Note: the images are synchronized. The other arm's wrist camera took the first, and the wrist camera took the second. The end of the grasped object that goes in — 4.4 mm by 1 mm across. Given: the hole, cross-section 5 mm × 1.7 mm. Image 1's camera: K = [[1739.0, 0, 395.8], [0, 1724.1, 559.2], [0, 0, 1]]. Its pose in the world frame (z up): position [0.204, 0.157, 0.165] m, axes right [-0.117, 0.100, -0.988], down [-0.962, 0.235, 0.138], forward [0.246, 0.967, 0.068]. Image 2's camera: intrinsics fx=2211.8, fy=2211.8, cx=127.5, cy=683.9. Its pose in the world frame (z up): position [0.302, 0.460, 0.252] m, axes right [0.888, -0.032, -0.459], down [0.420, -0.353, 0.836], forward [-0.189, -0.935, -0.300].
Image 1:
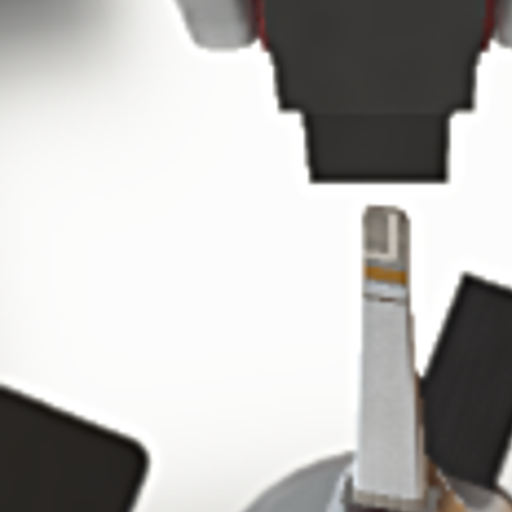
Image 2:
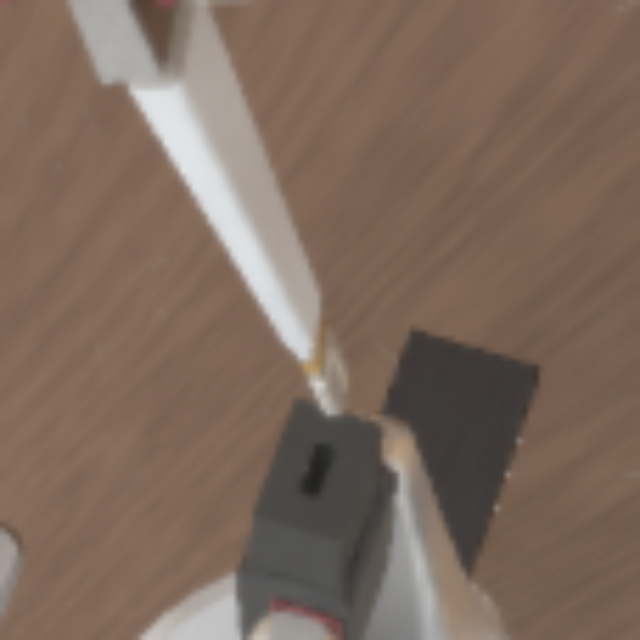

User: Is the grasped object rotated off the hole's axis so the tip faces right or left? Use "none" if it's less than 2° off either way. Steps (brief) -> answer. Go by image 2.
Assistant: Tip at [341, 397]
30 mm back along its center line: [241, 194]
If it were straight, that would be at [347, 221]
The difference has a component of 107.0 px left
At about 14.94 px/mm, that's 107.0 / 14.94 = 7.2 mm
Its back end leans asin(7.2 / 30) = 14° that way, so its tip points right
Answer: right

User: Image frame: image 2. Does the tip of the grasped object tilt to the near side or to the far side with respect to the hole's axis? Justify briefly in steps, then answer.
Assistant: Tip at [341, 397]
30 mm back along its center line: [241, 194]
If it were straight, that would be at [347, 221]
The difference has a component of 33.6 px to the far side
At about 13.51 px/mm, that's 33.6 / 13.51 = 2.5 mm
Its back end leans asin(2.5 / 30) = 5° that way, so its tip points to the near side
Answer: near side

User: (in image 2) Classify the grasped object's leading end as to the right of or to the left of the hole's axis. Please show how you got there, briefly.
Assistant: Tip at [341, 397], hole at [318, 469]
Gap along the axis ≈ 16.1 mm
Pushed straight in, it lands at [338, 470]
Its miss has a component of 20.4 px right
Scale that way ≈ 11.59 px/mm
Offset = 20.4 / 11.59 = 1.8 mm
Answer: right
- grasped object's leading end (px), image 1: [384, 207]
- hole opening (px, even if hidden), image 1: [378, 140]
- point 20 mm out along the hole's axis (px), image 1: [380, 243]
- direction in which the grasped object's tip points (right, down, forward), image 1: [-0.01, -0.48, -0.88]
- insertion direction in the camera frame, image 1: [0.00, -0.25, -0.97]
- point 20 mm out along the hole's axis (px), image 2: [319, 376]
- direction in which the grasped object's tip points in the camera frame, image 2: [0.31, 0.34, 0.89]
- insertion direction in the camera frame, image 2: [0.08, 0.27, 0.96]
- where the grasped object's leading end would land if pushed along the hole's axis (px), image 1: [383, 121]
